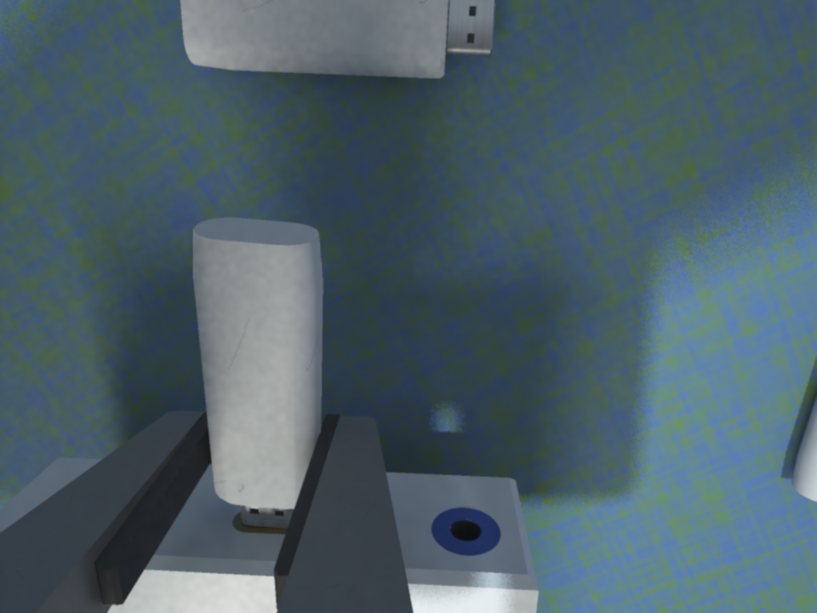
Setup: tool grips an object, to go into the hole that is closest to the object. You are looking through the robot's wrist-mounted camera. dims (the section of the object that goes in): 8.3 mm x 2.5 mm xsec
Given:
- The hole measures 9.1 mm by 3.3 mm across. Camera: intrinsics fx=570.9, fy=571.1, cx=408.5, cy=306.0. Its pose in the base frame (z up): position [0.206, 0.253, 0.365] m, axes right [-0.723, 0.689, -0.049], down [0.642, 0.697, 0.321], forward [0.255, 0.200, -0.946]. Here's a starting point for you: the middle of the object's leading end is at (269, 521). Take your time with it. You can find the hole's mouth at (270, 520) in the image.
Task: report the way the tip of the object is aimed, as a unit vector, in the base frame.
[0.74, 0.65, -0.14]
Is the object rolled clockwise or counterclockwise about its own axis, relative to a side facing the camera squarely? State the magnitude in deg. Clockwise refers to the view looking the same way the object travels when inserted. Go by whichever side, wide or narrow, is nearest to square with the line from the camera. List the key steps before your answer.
Across its tip, its midline runs from (242, 519) to (296, 524)
Square to the camera, that would run from (241, 525) to (297, 518)
So it's rolled about 16° clockwise
Answer: clockwise, 16 degrees
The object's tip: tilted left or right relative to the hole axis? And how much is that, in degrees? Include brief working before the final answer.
Tip at (269, 521)
30 mm back along its center line: (262, 351)
If it were straight, that would be at (256, 335)
The difference has a component of 4.9 px right
At about 7.97 px/mm, that's 4.9 / 7.97 = 0.6 mm
Its back end leans asin(0.6 / 30) = 1° that way, so its tip points left
Answer: left, 1 degree
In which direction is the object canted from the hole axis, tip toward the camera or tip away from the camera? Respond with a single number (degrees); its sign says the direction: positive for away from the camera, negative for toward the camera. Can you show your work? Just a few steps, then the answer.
Tip at (269, 521)
30 mm back along its center line: (262, 351)
If it were straight, that would be at (256, 335)
The difference has a component of 13.4 px toward the camera
At about 2.89 px/mm, that's 13.4 / 2.89 = 4.6 mm
Its back end leans asin(4.6 / 30) = 9° that way, so its tip points away from the camera
Answer: 9
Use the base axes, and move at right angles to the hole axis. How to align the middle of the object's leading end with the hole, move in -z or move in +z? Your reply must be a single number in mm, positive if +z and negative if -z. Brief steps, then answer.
Move right ≈ 0.1 mm, along [-0.67, 0.67, -0.32]
Move away from the camera ≈ 0.8 mm, along [0.22, -0.22, -0.95]
z: 0.1 × -0.32 + 0.8 × -0.95 = -0.8 mm
Answer: -0.8
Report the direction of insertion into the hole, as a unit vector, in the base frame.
[0.70, 0.71, 0.00]
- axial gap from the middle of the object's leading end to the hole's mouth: 0.5 mm
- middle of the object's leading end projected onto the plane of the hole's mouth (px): (269, 524)
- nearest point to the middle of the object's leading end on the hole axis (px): (270, 518)
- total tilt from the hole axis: 9 degrees
